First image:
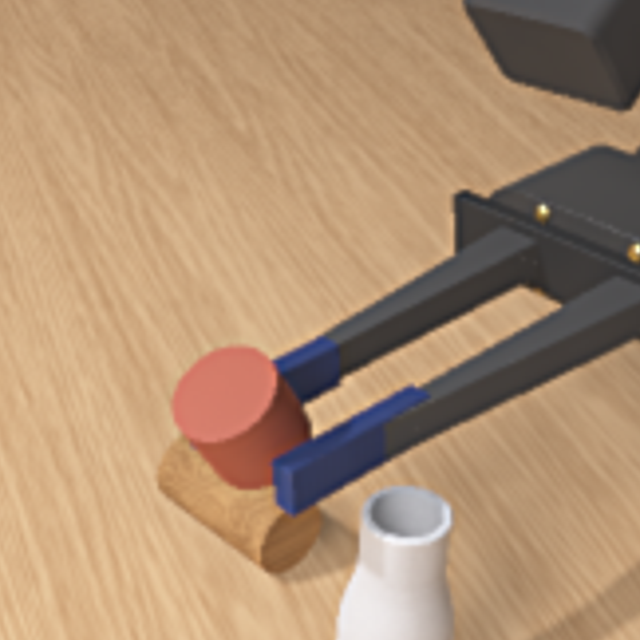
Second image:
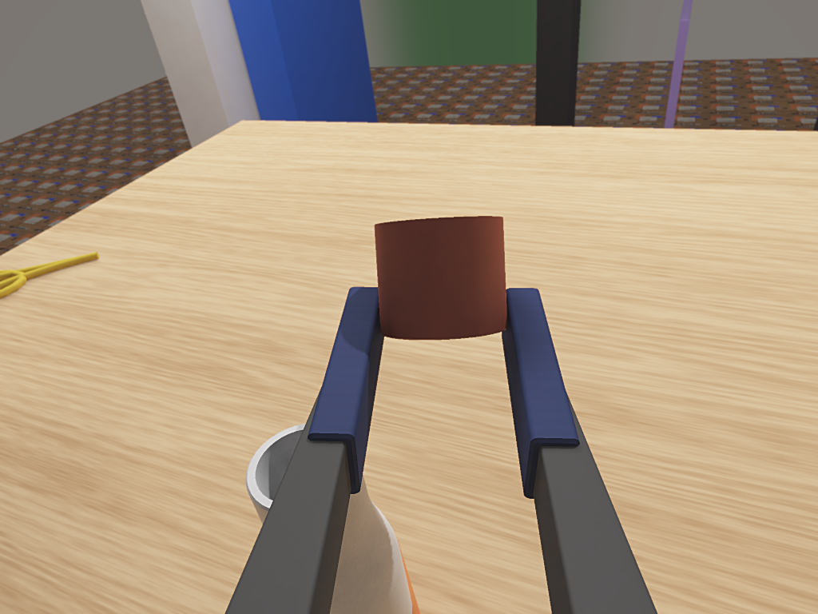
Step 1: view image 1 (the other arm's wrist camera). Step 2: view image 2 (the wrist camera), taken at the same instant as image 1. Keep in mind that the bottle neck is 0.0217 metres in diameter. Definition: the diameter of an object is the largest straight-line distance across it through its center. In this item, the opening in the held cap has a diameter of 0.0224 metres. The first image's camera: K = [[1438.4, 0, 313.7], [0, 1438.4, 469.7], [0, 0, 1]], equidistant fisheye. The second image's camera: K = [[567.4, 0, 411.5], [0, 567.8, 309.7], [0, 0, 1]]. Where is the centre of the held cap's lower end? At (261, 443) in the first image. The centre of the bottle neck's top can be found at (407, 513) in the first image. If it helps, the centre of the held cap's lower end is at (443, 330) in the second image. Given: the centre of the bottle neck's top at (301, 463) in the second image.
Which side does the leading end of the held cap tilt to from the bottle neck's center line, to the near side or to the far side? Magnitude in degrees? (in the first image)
21° to the far side
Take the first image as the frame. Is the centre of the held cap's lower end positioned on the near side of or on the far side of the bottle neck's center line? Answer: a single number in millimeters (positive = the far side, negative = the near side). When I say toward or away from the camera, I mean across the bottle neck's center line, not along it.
6
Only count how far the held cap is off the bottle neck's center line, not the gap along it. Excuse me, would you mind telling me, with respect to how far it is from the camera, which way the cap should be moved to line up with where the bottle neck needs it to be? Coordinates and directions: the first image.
Nearer the camera
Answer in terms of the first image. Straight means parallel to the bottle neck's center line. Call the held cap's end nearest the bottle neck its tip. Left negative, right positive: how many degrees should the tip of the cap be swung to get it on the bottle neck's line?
-22°
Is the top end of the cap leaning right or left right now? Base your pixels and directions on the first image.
Left
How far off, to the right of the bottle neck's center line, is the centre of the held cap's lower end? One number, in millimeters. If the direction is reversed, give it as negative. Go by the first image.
-35
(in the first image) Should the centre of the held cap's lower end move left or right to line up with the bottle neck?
Right
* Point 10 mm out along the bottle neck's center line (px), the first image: (410, 480)
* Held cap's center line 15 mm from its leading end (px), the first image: (235, 409)
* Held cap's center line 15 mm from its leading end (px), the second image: (440, 256)
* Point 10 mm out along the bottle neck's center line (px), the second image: (289, 428)
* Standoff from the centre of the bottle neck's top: 14 mm
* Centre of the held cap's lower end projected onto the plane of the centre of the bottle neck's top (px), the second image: (448, 380)
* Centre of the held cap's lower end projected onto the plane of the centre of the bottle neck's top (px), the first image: (261, 488)
